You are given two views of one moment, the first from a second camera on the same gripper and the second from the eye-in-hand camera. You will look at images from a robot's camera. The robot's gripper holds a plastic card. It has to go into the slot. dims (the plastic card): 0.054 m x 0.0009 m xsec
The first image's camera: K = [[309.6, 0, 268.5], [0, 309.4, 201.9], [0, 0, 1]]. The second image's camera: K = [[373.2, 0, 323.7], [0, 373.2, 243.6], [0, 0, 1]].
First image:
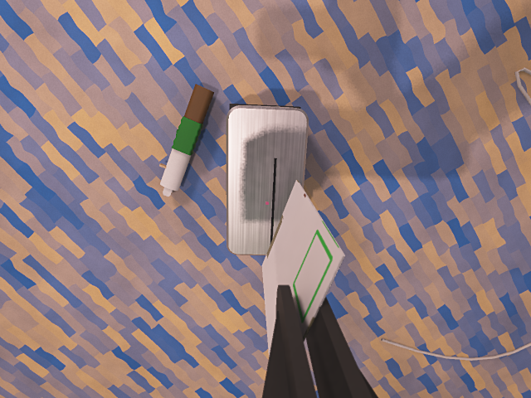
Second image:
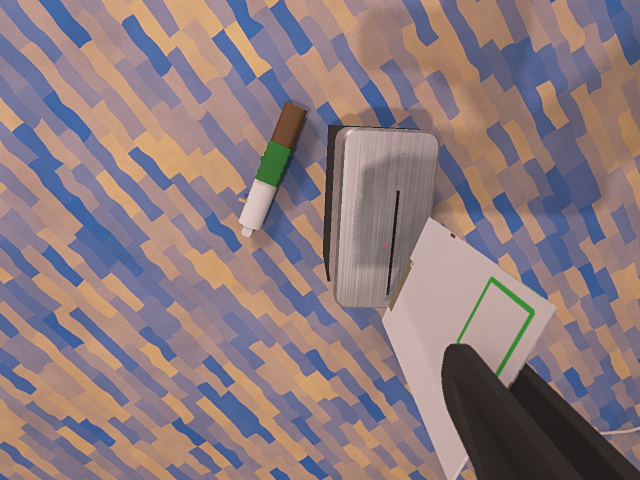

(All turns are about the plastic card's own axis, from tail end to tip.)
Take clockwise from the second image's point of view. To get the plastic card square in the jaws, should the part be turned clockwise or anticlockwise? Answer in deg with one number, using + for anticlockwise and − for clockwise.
18
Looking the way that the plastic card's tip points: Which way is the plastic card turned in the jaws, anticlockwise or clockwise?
clockwise
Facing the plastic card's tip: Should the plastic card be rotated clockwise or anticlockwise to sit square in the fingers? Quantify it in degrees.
clockwise, 18 deg
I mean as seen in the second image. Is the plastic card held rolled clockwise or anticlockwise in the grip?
clockwise
